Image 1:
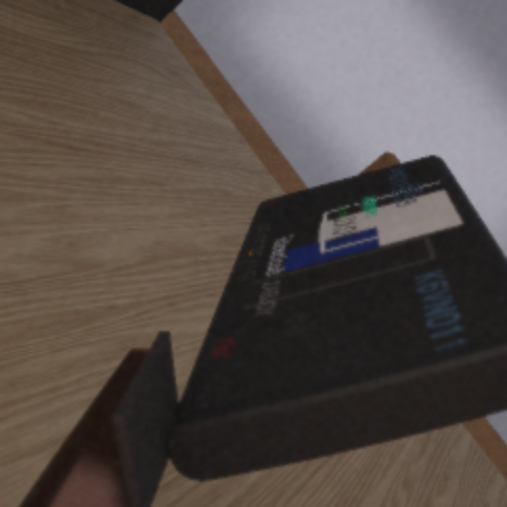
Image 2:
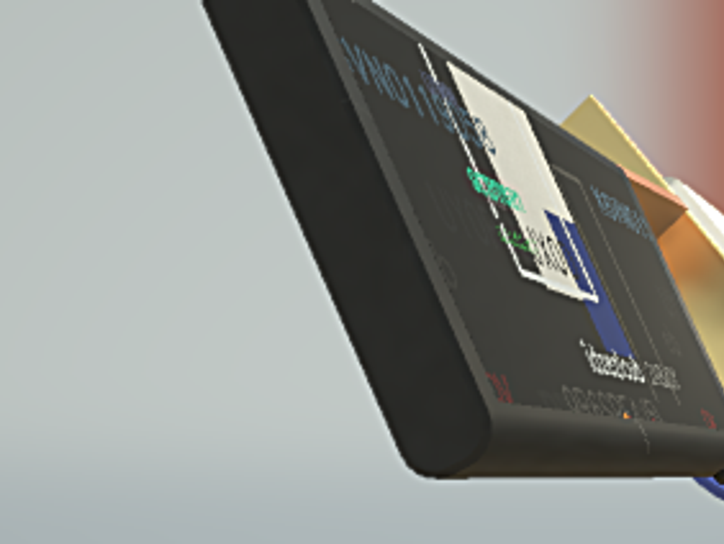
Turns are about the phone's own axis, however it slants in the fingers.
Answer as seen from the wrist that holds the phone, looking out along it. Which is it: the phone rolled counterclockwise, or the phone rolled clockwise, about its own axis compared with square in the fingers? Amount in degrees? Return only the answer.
counterclockwise, 15 deg
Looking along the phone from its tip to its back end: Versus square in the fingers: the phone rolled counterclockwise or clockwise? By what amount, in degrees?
clockwise, 15 deg
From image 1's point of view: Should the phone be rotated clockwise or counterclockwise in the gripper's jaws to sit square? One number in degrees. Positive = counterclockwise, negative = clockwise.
-15
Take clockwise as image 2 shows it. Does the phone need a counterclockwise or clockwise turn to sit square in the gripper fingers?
counterclockwise
